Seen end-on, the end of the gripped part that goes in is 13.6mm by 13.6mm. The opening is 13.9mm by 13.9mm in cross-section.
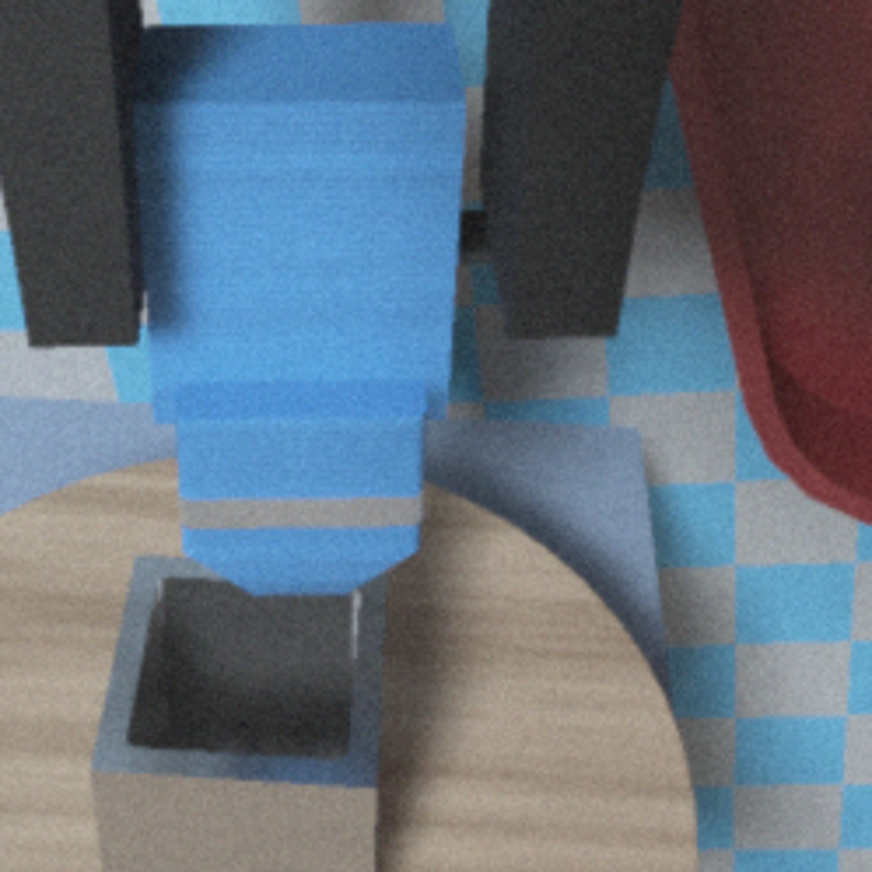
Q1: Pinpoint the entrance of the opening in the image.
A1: [247, 663]

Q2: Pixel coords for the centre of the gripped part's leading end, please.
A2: [299, 555]

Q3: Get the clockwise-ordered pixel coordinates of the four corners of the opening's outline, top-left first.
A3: [158, 575], [359, 587], [347, 761], [124, 746]

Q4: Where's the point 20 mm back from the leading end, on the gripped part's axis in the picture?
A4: [299, 308]

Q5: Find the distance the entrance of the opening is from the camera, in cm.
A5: 11.7 cm

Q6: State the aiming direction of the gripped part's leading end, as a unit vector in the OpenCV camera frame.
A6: [0.00, 0.83, 0.55]

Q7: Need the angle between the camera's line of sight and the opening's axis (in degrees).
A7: 39 degrees

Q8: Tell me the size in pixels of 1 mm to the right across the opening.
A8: 15.3

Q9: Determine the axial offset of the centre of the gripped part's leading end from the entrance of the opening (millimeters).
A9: 8.9 mm

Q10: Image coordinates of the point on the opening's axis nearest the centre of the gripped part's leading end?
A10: [243, 568]

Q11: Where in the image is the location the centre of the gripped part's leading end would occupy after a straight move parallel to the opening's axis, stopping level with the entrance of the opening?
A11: [300, 649]

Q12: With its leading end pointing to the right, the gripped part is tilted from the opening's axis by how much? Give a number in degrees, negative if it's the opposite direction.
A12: 0

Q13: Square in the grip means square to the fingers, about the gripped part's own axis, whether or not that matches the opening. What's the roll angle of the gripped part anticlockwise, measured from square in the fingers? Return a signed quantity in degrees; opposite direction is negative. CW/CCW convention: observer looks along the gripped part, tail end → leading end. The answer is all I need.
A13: 0

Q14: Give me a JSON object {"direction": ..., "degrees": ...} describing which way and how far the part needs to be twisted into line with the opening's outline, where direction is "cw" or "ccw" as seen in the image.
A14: {"direction": "cw", "degrees": 6}

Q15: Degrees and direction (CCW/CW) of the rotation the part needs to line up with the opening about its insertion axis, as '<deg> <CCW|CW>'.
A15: 6 CW

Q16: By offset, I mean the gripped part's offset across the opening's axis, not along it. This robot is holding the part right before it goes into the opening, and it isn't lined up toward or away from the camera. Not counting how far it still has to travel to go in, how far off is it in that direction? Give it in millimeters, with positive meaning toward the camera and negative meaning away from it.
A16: -1.0 mm

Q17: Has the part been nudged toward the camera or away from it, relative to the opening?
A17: Away from it

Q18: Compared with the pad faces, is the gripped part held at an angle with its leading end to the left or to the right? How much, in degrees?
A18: 0 degrees

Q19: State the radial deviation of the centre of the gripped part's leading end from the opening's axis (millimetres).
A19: 3.6 mm
